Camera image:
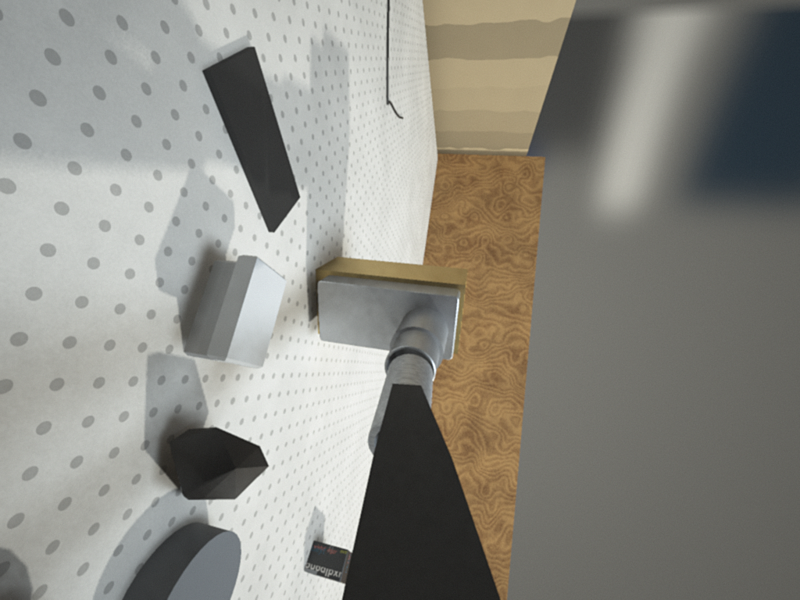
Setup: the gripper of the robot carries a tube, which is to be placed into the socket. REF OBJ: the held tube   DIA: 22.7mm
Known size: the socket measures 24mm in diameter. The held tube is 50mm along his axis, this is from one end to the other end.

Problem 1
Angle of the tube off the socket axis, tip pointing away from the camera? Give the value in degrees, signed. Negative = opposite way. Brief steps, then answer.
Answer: Tip at [410, 374]
10 mm back along its center line: [408, 385]
If it were straight, that would be at [406, 385]
The difference has a component of 0.6 px towards the camera
At about 1.77 px/mm, that's 0.6 / 1.77 = 0.3 mm
Its rear end leans asin(0.3 / 10) = 2° that way, so its tip points away from the camera
So: 2

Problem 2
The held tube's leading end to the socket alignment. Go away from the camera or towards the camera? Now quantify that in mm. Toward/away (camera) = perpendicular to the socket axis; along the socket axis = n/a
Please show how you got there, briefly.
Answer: Tip at [410, 374], socket at [409, 369]
Gap along the axis ≈ 3.3 mm
Pushed straight in, it lands at [411, 370]
Its miss has a component of 0.3 px away from the camera
Scale that way ≈ 1.68 px/mm
Offset = 0.3 / 1.68 = 0.2 mm
So: 0.2 mm towards

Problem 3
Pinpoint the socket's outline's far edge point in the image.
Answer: [402, 388]

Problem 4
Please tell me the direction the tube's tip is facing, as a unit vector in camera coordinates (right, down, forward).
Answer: [0.14, -0.33, 0.93]

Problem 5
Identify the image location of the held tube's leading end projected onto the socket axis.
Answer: [408, 373]
